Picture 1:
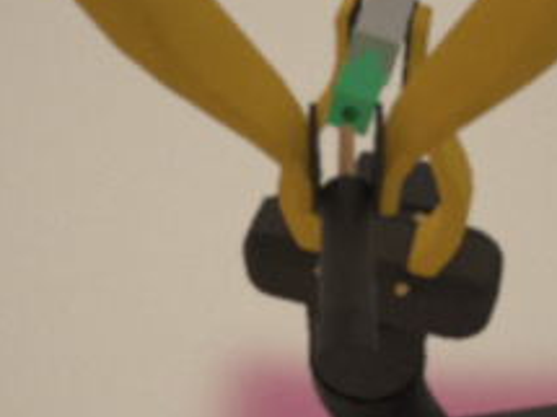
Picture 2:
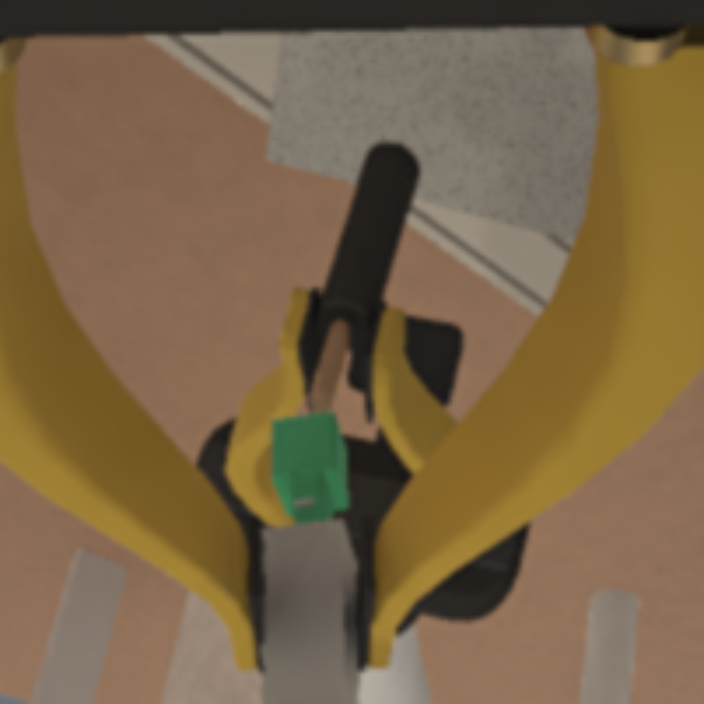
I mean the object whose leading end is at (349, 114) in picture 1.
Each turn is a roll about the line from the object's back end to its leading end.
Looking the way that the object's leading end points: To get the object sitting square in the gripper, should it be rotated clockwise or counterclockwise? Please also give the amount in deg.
clockwise, 11 degrees

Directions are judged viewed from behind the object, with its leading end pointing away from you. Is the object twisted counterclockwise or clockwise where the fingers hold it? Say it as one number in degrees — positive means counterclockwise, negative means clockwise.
11
